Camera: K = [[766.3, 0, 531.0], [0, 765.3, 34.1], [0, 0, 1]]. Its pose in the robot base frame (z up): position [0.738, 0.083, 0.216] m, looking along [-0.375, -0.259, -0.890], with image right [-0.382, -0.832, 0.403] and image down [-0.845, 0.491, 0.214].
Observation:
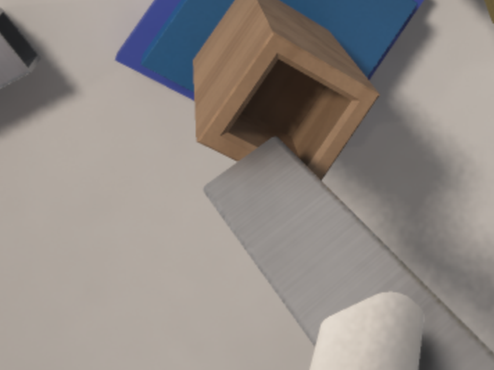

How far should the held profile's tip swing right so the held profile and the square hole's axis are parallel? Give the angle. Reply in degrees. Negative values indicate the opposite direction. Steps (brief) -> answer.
Tip at (260, 189)
30 mm back along its center line: (333, 275)
If it were straight, that would be at (279, 271)
The difference has a component of 51.1 px right
At about 7.27 px/mm, that's 51.1 / 7.27 = 7.0 mm
Its tail end leans asin(7.0 / 30) = 13° that way, so its tip points left
Answer: 13
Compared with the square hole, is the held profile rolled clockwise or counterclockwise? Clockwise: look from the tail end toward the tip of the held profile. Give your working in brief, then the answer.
Across its tip, its midline runs from (223, 216) to (296, 163)
Matched to the square hole, that would run from (237, 226) to (283, 153)
So it's rolled about 26° clockwise
Answer: clockwise
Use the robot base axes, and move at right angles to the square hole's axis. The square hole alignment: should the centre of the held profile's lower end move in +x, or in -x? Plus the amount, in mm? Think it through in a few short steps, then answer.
Move right ≈ 8.7 mm, along [-0.24, -0.97, 0.00]
Move away from the camera ≈ -10.2 mm, along [-0.97, 0.24, 0.00]
x: 8.7 × -0.24 + -10.2 × -0.97 = 7.8 mm
Answer: 7.8 mm +x
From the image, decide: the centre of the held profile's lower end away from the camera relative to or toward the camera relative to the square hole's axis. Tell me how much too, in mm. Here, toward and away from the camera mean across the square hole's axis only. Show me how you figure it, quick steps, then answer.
Tip at (260, 189), square hole at (292, 117)
Gap along the axis ≈ 2.9 mm
Pushed straight in, it lands at (259, 183)
Its miss has a component of 52.2 px away from the camera
Scale that way ≈ 5.12 px/mm
Offset = 52.2 / 5.12 = 10.2 mm
Answer: 10.2 mm away
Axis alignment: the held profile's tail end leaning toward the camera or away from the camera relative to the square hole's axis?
away
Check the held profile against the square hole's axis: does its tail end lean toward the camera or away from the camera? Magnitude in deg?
9 deg away
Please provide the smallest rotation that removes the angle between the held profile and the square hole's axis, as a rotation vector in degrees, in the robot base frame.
[-11, 12, 0]
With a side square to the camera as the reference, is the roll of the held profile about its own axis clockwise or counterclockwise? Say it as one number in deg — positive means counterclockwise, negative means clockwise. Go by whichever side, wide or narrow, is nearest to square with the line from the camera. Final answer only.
-3
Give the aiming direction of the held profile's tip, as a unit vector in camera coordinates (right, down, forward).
[-0.62, -0.28, 0.73]
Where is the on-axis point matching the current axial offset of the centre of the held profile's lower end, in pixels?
(294, 122)
